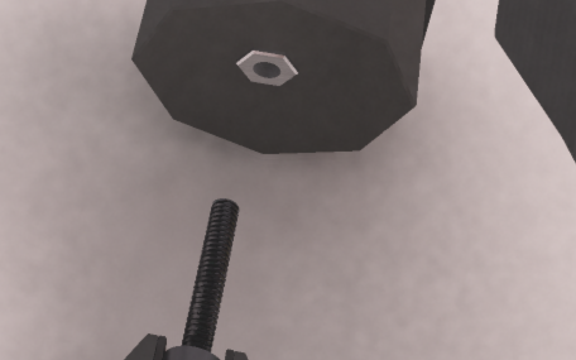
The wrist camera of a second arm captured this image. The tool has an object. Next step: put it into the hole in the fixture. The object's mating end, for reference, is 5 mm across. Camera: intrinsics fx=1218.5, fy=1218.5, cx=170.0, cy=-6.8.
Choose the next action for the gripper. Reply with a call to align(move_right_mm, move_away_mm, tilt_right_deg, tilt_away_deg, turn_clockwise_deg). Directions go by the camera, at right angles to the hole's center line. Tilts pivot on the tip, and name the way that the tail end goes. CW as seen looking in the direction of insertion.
align(2.8, 6.3, 1, 8, 0)
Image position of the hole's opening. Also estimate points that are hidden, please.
(266, 70)
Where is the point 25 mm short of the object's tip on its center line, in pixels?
(199, 334)
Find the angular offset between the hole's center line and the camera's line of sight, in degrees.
57°
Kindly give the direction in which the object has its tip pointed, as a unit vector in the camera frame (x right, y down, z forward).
[0.20, -0.70, 0.69]
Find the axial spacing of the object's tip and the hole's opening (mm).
33 mm
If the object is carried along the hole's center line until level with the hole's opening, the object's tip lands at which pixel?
(255, 49)
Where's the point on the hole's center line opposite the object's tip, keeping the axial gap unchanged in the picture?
(238, 225)
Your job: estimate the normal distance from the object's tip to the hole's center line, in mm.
7 mm
